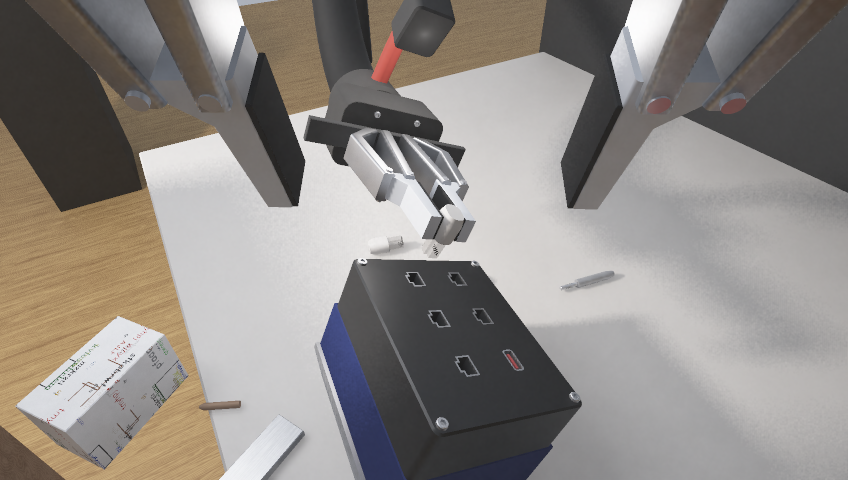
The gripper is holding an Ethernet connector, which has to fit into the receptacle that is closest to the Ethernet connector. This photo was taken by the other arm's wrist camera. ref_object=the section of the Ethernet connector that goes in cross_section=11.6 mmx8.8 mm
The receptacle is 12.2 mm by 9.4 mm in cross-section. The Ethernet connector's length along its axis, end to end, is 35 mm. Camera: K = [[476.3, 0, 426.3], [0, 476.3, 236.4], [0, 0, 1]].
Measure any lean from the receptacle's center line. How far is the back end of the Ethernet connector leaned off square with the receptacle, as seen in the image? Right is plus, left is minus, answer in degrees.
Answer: 7°
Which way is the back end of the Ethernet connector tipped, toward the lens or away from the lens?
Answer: Toward the lens
